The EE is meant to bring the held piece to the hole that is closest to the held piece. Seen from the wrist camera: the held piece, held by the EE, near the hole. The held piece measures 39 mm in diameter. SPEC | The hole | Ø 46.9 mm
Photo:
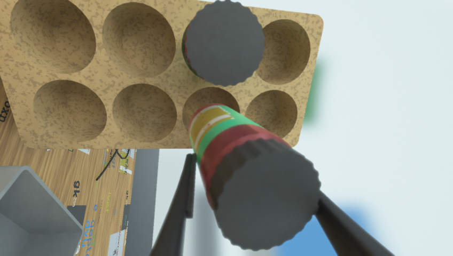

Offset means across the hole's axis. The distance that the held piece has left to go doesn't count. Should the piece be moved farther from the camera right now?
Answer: No
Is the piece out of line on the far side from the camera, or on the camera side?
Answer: On the far side from the camera, 6 mm.
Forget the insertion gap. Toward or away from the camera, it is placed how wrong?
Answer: Too far away from the camera
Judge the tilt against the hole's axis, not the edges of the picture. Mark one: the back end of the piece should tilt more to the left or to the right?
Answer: left
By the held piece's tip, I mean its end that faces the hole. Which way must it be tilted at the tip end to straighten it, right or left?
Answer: right
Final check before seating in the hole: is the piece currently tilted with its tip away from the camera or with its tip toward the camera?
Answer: It is tilted with its tip 3.7° away from the camera.
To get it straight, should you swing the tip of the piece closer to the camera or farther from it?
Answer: closer
